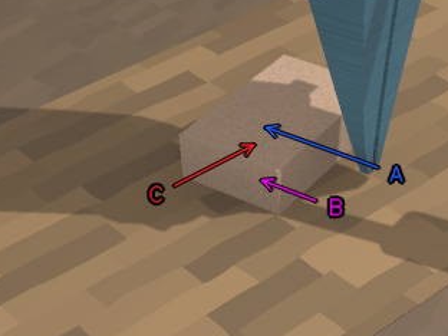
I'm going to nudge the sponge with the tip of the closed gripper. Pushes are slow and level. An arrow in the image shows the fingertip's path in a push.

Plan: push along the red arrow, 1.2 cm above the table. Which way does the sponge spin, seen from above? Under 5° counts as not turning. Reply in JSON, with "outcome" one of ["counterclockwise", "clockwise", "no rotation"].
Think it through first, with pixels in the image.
The push goes from (174, 185) to (253, 145).
In the image, it goes mostly right.
The center of mass is at (281, 130).
The push's line passes through the center of mass.
Pushing right, through the center of mass, slides it with almost no turn.
Answer: {"outcome": "no rotation"}
